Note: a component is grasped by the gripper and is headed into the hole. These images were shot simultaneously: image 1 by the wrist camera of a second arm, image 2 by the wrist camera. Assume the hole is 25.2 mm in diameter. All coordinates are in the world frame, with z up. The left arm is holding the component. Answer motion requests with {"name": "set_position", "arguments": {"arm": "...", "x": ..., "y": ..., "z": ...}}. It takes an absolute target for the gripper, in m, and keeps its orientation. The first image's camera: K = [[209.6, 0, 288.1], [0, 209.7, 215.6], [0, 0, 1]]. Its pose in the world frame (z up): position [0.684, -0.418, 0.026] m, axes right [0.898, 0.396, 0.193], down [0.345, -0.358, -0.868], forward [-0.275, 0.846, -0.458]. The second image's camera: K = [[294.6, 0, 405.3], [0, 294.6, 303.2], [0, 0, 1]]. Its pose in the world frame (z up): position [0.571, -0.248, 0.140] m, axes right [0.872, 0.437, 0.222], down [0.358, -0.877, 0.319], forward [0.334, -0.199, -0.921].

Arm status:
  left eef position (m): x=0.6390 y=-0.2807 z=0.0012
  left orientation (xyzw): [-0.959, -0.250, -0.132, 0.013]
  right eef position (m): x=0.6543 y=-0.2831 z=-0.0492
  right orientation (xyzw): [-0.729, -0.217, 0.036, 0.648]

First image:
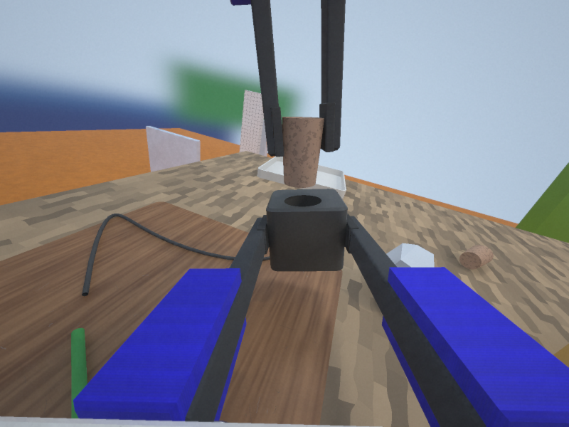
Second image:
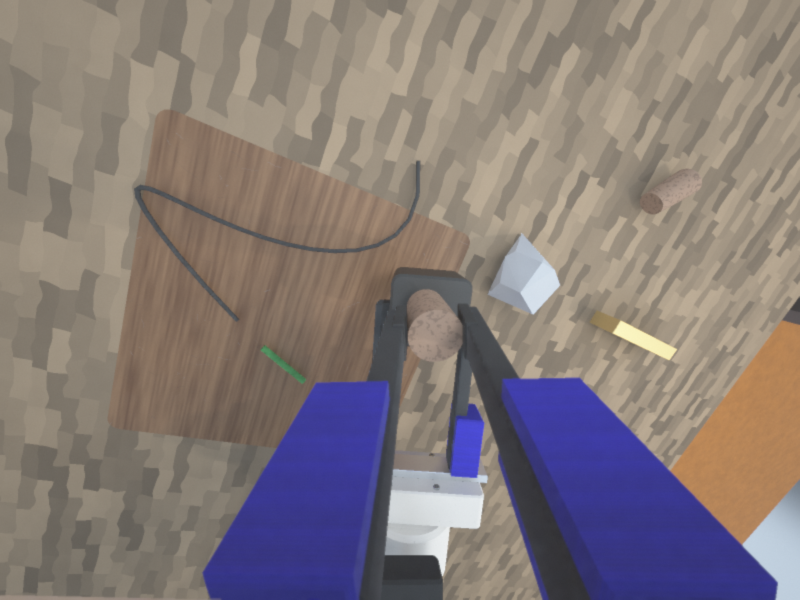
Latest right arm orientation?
[-0.729, -0.217, 0.036, 0.648]

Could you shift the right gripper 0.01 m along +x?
{"name": "set_position", "arguments": {"arm": "right", "x": 0.6643, "y": -0.2831, "z": -0.0492}}
